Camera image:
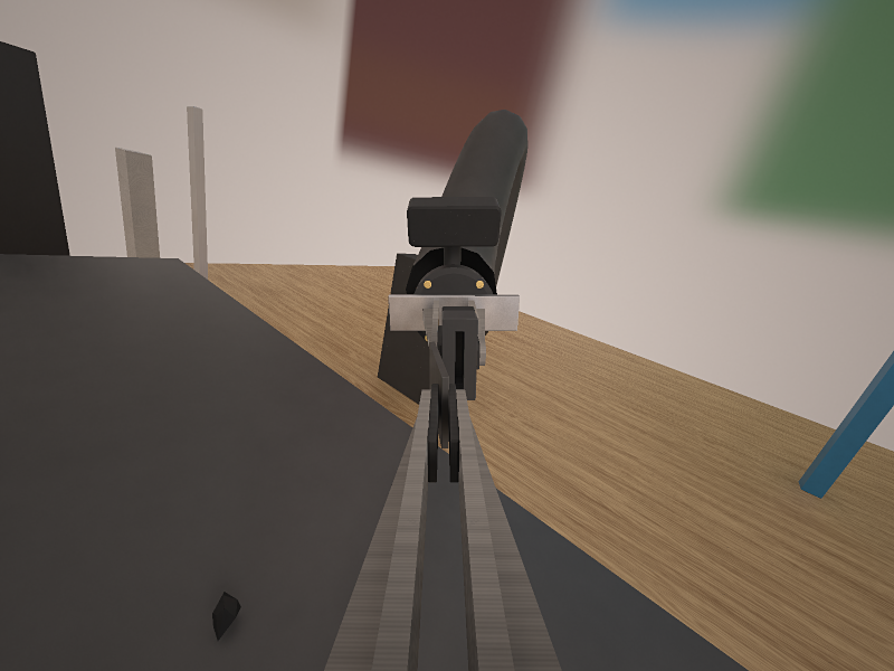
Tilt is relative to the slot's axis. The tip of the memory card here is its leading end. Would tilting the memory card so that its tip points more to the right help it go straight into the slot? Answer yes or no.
yes
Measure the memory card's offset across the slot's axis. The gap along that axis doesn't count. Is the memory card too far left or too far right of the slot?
left
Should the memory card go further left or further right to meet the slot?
right
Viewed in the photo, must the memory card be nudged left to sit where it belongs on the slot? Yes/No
No
